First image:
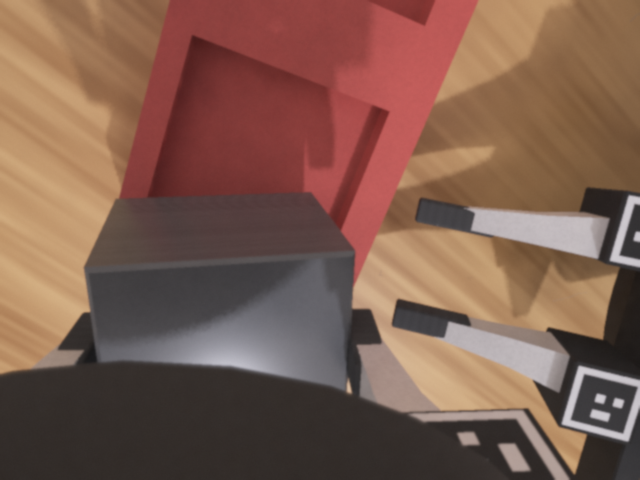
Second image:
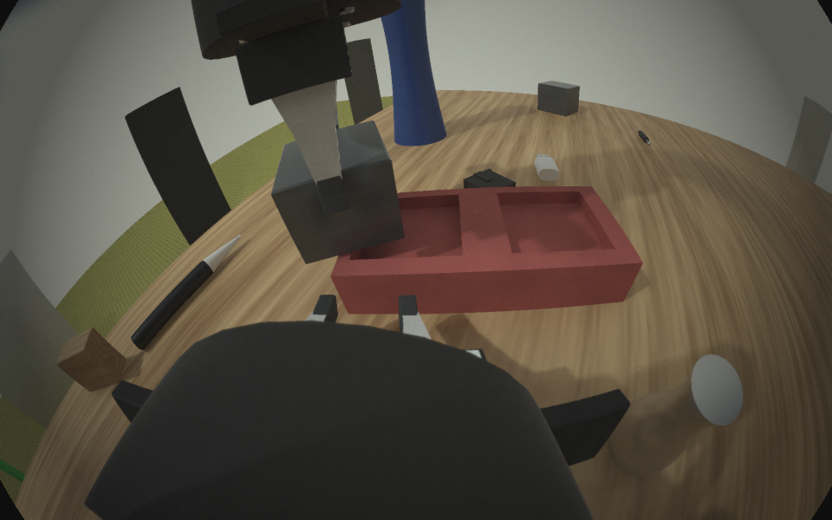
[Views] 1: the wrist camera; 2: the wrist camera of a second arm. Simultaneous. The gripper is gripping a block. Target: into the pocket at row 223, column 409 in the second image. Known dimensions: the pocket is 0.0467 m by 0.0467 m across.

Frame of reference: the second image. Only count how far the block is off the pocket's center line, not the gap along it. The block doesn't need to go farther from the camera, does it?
No, it doesn't.
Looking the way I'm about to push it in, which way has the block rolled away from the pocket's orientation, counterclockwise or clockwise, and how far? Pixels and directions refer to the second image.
Counterclockwise, 19.0°.
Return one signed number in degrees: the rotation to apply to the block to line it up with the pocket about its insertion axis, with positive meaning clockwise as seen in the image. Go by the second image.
19.0
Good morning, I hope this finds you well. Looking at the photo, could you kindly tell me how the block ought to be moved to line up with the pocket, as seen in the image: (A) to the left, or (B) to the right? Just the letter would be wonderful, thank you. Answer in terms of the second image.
B
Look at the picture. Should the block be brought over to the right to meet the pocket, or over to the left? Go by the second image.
right
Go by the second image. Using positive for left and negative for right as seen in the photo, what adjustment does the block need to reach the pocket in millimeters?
-27 mm
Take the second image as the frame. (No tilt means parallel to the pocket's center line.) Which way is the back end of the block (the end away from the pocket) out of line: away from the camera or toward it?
Toward it
